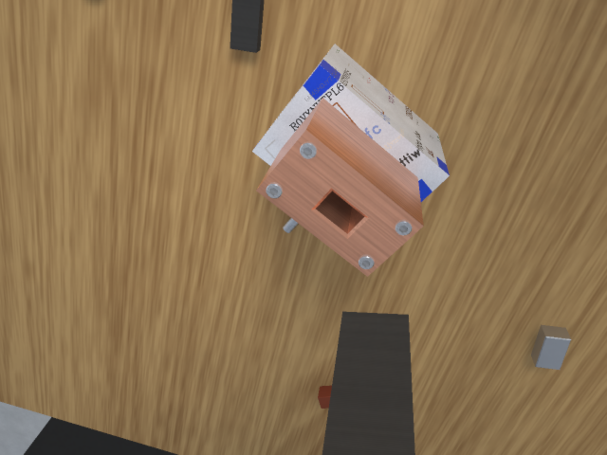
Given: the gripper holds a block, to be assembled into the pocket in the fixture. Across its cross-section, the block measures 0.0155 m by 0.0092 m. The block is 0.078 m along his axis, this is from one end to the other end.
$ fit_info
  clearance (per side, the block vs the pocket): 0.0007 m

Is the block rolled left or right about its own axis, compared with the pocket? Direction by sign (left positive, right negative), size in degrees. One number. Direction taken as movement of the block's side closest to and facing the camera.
42
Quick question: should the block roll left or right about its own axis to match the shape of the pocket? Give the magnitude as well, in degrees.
Right, 42°
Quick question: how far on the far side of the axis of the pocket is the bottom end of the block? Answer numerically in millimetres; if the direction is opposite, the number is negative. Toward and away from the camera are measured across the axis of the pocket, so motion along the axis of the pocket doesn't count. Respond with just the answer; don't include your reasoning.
-11.3
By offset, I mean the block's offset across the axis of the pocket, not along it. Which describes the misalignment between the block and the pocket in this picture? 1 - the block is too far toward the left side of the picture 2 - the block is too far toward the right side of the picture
2
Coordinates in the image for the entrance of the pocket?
(339, 214)
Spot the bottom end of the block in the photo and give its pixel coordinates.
(375, 327)
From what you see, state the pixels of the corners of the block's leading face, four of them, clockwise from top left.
(342, 311), (408, 314), (407, 344), (343, 340)
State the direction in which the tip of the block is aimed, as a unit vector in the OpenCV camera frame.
[0.16, -0.47, 0.87]
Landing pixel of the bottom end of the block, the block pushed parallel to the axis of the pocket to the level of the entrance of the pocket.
(381, 193)
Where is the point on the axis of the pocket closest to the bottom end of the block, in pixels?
(310, 353)
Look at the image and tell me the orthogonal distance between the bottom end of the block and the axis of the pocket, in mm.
18.7 mm
